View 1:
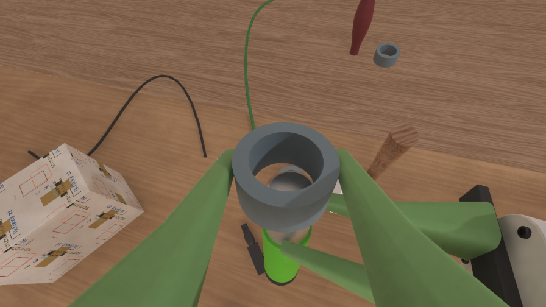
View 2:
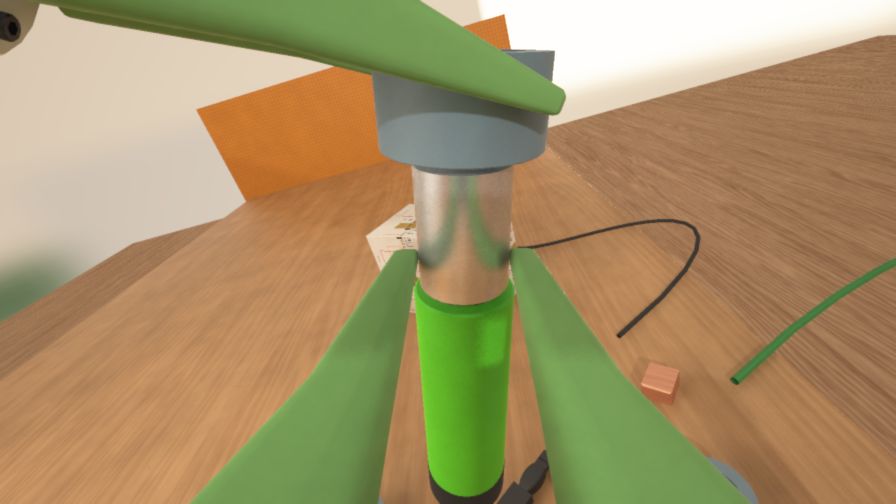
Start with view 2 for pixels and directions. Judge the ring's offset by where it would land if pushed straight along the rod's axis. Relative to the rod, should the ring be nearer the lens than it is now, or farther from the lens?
Nearer

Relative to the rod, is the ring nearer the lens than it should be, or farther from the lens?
Farther

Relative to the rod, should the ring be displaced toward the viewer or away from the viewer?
Toward the viewer
